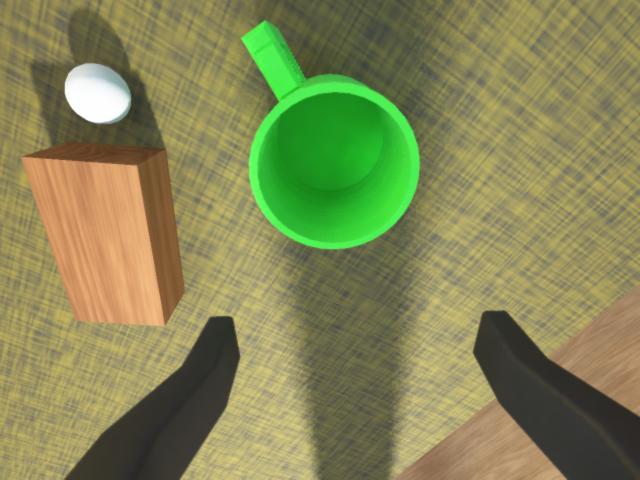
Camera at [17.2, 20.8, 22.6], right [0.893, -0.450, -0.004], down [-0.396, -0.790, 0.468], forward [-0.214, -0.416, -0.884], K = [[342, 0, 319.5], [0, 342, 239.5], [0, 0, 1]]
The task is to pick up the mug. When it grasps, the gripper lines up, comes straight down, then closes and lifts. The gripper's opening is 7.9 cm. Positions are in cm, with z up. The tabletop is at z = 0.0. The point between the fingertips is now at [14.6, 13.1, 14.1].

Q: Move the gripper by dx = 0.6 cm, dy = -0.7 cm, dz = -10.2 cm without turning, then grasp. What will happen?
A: A finger catches its edge, and pushes it aside.

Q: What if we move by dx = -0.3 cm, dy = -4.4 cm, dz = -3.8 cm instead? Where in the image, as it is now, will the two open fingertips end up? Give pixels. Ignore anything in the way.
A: [298, 345] and [462, 342]

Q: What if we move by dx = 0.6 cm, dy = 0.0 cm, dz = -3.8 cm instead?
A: [268, 268] and [454, 264]

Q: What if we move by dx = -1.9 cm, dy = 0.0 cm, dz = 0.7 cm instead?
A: [183, 374] and [428, 369]
